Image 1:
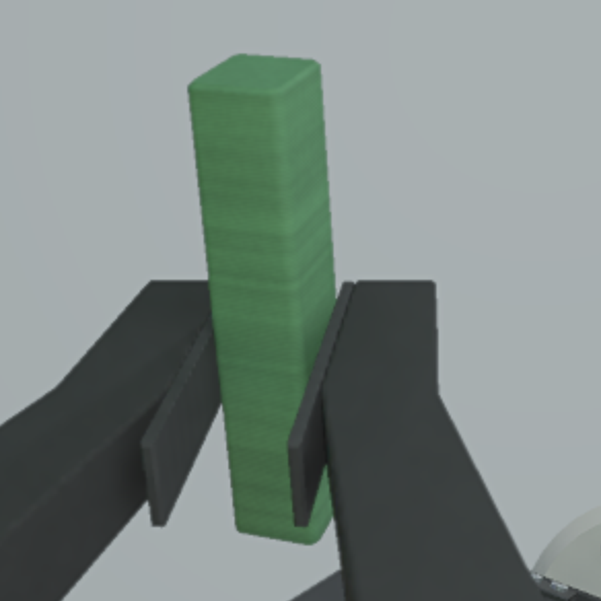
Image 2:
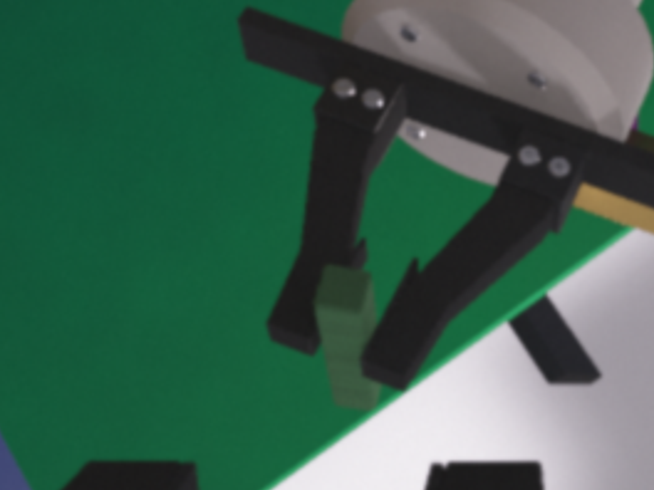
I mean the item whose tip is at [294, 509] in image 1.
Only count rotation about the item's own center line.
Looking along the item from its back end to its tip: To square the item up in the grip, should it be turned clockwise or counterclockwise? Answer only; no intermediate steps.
Counterclockwise

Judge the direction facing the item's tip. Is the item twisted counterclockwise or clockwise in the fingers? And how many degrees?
12.9° counterclockwise

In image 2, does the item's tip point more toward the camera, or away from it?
Toward

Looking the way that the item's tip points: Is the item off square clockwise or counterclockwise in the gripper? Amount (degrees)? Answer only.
12.9° clockwise
